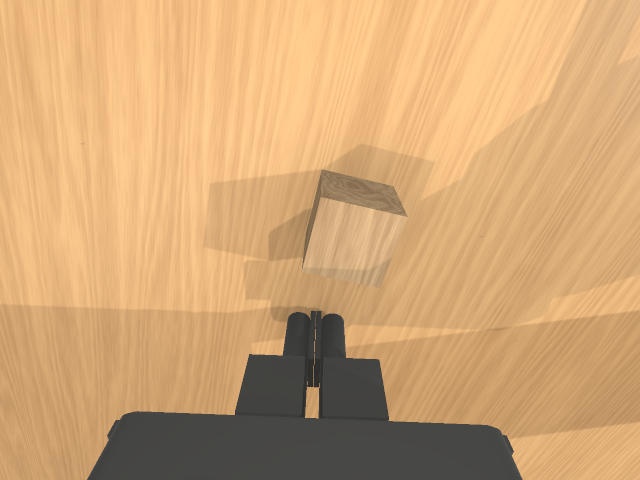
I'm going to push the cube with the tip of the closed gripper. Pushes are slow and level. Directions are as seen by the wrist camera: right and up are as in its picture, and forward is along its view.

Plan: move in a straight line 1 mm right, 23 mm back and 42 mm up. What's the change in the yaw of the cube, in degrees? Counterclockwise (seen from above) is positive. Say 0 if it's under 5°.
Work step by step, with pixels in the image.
The push goes from [315, 324] to [317, 232].
In the image, it goes mostly up.
The center of mass is at [350, 226]. Projected to the push's height, it's at [348, 215].
The push's line passes left of the center of mass.
Pushing up, left of the center of mass, turns it clockwise.
Answer: -12
